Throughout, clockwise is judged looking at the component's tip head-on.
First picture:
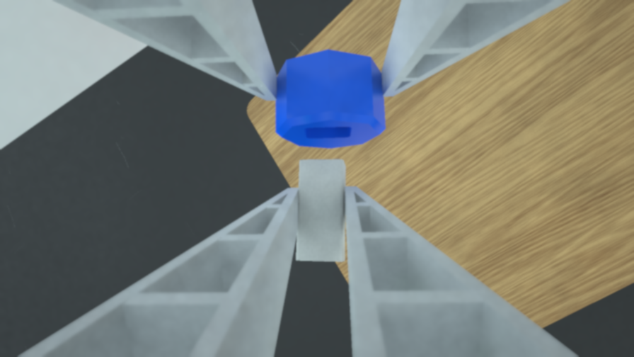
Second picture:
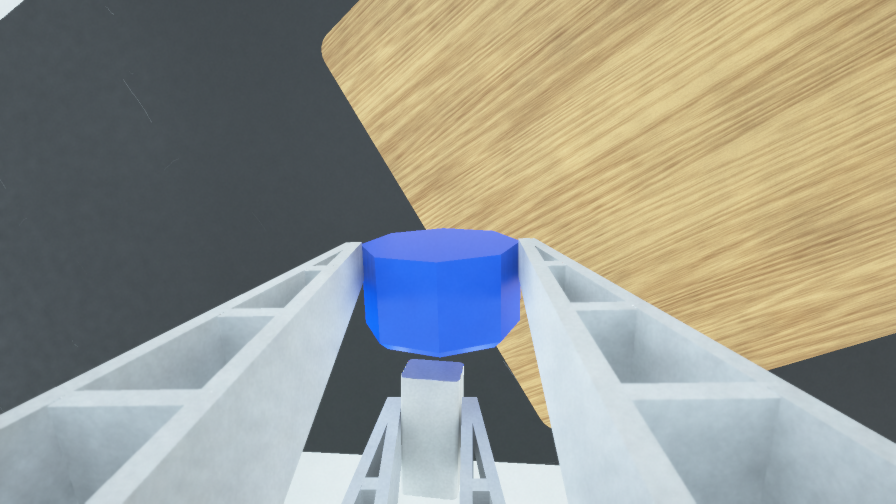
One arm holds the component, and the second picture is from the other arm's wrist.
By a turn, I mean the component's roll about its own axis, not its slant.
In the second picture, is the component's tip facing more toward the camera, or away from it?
Toward
